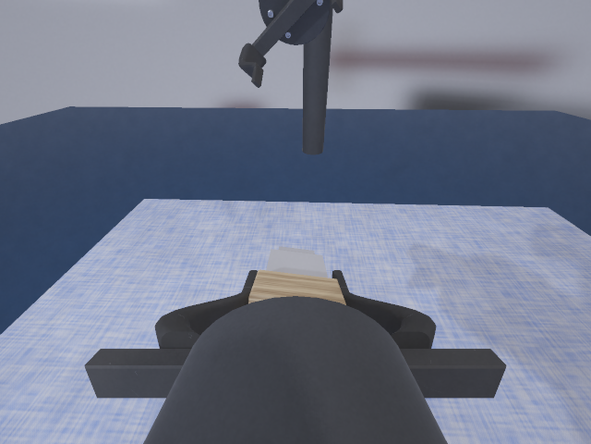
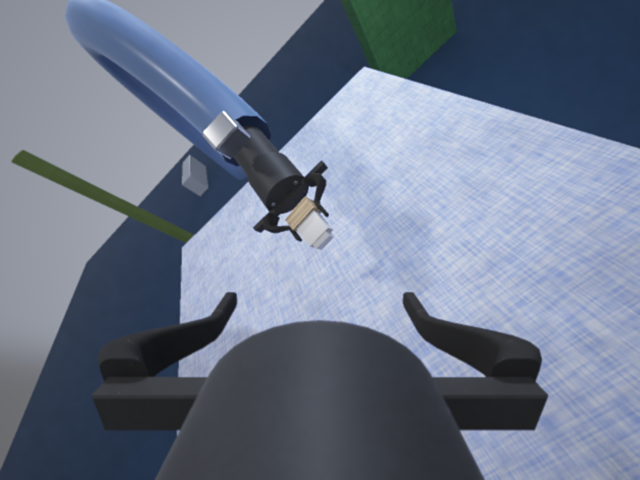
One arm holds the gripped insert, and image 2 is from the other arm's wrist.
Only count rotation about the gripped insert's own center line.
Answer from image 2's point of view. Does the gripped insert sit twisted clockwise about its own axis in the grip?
No
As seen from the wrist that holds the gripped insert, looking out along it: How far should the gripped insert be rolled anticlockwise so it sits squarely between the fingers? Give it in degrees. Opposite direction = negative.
7.8
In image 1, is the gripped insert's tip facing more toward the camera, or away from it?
Away
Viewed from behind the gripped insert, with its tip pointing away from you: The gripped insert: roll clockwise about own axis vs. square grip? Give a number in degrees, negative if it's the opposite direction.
7.8
